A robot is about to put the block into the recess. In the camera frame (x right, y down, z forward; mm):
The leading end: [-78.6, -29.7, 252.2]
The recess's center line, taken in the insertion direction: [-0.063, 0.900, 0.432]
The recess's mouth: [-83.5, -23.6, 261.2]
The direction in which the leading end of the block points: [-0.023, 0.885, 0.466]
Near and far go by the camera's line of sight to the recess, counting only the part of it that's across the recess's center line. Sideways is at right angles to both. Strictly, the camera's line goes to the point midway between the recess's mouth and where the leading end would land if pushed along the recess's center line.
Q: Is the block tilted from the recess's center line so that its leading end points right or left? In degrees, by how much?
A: 2.8° right
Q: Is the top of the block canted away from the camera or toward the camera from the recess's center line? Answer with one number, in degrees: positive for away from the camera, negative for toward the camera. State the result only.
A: -1.3
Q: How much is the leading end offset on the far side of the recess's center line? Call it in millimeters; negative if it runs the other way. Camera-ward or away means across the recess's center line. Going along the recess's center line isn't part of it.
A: -6.5
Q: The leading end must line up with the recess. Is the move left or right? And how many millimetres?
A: 2.5 mm left
